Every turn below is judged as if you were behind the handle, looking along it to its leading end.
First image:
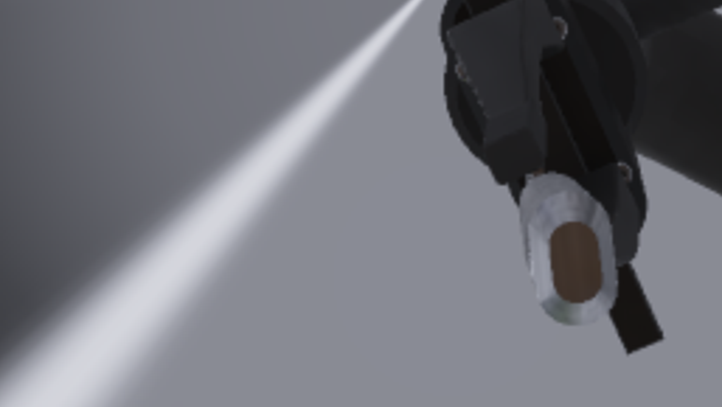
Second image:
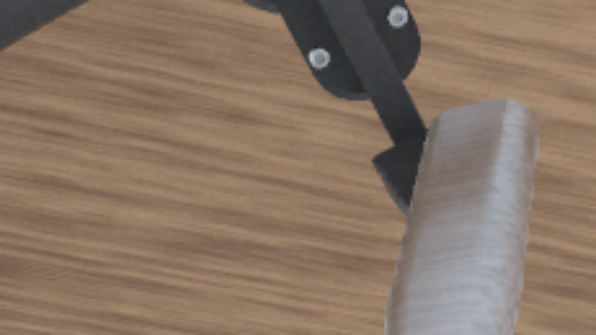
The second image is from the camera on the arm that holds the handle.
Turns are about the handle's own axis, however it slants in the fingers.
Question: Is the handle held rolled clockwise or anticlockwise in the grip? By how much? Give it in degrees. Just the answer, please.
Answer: Anticlockwise, 18 degrees
